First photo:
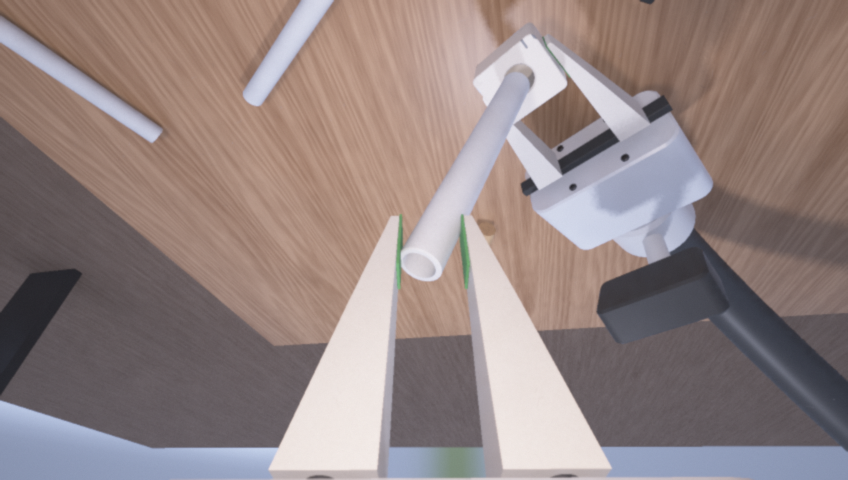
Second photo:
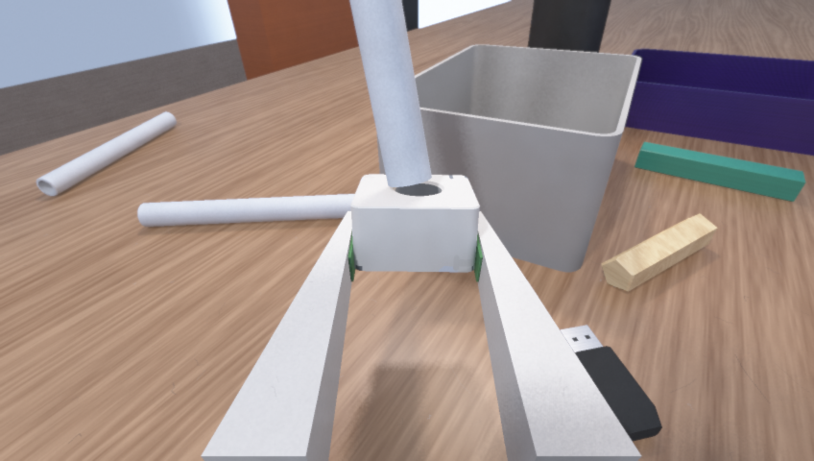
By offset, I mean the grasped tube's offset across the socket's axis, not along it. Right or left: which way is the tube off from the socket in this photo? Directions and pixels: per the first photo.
It's off to the left.

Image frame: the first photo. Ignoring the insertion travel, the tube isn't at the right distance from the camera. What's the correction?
Bring it closer to the camera.

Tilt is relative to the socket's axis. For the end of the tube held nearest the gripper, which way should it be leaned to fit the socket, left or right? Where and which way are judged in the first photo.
right

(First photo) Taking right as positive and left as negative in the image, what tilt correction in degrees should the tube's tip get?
-13°

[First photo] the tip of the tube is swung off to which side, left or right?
right
